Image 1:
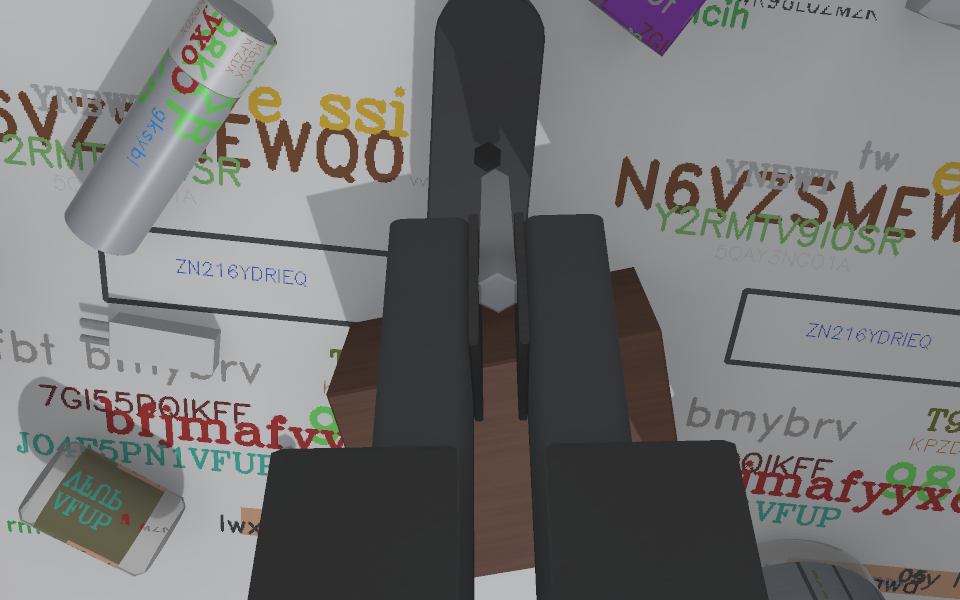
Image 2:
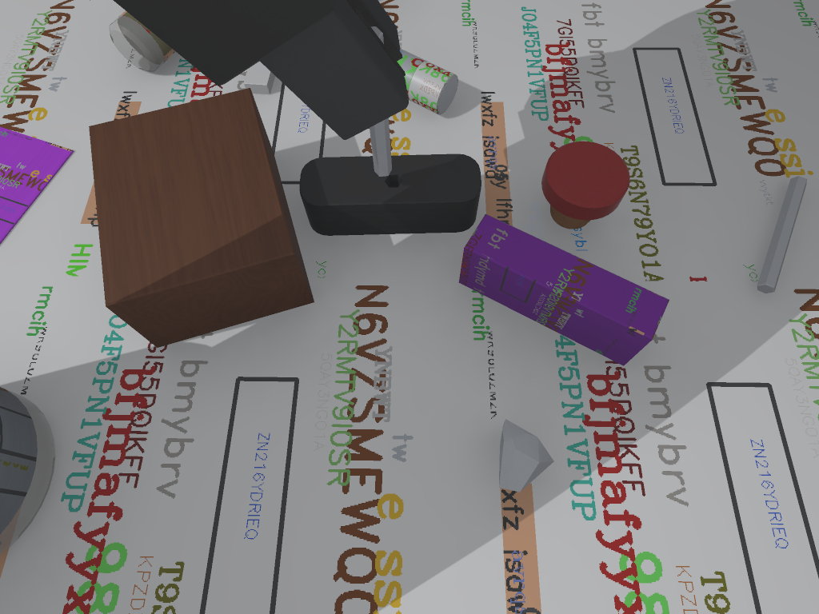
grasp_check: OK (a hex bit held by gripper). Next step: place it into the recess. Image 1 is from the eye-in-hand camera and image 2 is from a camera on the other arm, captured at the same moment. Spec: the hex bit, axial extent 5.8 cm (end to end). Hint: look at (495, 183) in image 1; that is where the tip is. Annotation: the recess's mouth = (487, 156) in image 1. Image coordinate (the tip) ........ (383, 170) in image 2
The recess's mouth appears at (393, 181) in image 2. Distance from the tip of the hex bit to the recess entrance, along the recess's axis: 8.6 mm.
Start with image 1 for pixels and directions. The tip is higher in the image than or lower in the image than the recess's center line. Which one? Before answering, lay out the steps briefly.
Tip at (495, 183), recess at (487, 156)
Gap along the axis ≈ 8.6 mm
Pushed straight in, it lands at (495, 172)
Its miss has a component of 15.6 px toward the bottom of the picture
Scale that way ≈ 4.41 px/mm
Offset = 15.6 / 4.41 = 3.5 mm
Answer: Lower

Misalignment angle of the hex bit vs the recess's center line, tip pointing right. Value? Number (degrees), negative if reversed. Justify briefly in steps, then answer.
Tip at (495, 183)
50 mm back along its center line: (497, 273)
If it were straight, that would be at (497, 273)
The difference has a component of 0.0 px right
At about 6.38 px/mm, that's 0.0 / 6.38 = 0.0 mm
Its tail end leans asin(0.0 / 50) = 0° that way
Answer: 0

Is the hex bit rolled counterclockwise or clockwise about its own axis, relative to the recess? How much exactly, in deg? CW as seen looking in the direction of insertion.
Counterclockwise, 6°
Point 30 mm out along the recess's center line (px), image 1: (487, 197)
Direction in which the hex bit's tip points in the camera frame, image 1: [0.01, -0.41, 0.91]
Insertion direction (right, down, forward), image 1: [0.01, -0.41, 0.91]
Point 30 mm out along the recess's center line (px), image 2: (389, 124)
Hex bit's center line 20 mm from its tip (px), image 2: (379, 132)
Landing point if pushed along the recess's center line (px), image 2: (384, 185)

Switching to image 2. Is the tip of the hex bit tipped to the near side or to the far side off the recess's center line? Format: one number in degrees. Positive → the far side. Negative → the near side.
0
